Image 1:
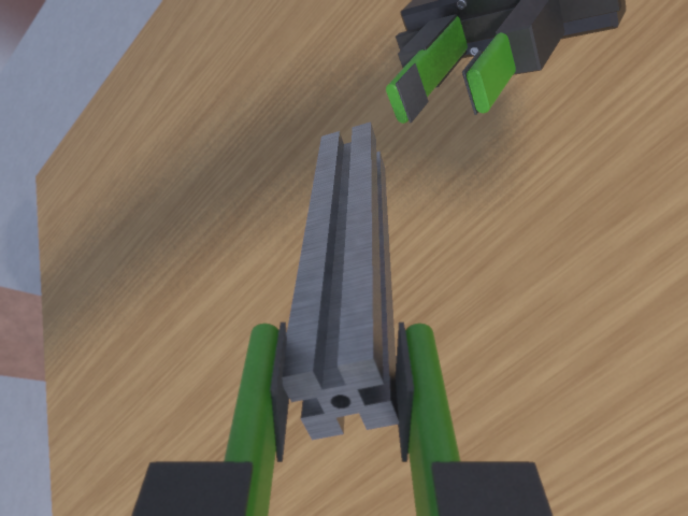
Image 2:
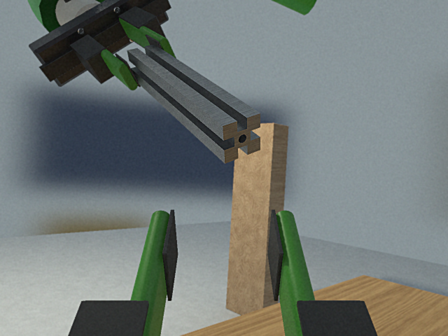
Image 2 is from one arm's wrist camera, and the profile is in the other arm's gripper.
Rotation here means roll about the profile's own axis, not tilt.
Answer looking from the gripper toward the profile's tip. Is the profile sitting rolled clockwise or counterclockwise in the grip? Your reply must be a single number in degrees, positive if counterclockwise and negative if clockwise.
+18
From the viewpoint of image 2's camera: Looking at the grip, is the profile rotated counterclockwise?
No
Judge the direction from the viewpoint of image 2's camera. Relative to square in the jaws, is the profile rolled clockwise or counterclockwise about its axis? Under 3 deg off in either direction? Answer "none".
Clockwise
